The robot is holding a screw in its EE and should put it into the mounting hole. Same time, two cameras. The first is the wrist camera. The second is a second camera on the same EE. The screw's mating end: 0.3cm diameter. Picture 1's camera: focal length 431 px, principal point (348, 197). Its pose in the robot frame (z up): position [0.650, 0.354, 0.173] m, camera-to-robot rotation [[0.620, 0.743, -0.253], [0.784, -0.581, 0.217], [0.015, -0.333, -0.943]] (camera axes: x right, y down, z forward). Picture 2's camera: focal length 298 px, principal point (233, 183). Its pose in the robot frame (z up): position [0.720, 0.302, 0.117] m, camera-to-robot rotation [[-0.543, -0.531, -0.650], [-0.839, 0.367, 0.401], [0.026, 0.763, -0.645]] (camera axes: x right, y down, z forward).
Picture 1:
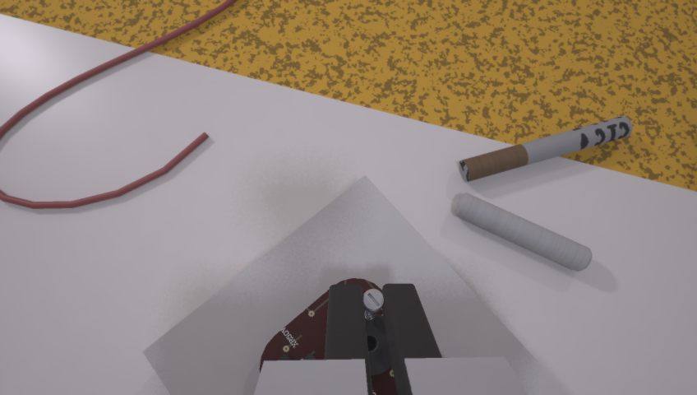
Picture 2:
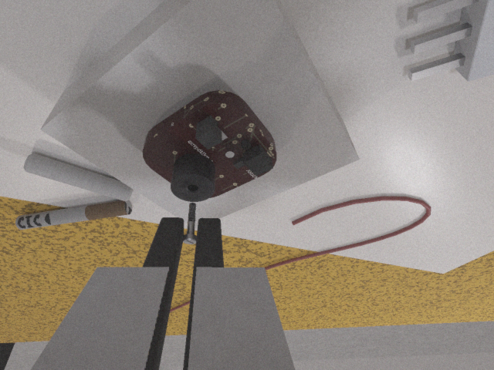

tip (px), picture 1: (369, 314)
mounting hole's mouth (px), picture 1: (369, 343)
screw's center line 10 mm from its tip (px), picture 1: (371, 305)
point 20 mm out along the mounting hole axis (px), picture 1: (374, 342)
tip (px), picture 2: (192, 204)
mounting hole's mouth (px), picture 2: (192, 188)
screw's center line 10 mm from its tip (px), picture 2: (191, 227)
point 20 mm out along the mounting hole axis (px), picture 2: (189, 234)
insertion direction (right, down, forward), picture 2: [-0.03, -0.76, 0.65]
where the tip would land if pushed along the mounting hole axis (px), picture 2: (193, 200)
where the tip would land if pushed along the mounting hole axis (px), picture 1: (369, 315)

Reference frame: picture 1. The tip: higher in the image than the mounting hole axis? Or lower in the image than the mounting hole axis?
higher

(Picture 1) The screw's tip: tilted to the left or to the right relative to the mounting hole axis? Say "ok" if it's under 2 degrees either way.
ok

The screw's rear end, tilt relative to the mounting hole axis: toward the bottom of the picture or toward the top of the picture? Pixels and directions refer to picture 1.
up
